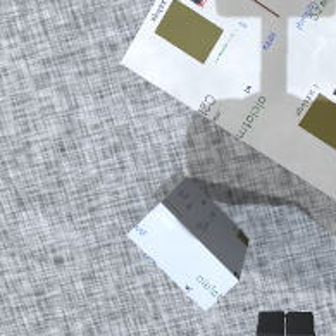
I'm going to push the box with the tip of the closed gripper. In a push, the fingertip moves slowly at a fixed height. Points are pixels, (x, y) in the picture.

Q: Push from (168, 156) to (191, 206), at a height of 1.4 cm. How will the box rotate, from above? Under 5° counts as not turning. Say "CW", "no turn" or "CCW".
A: no turn
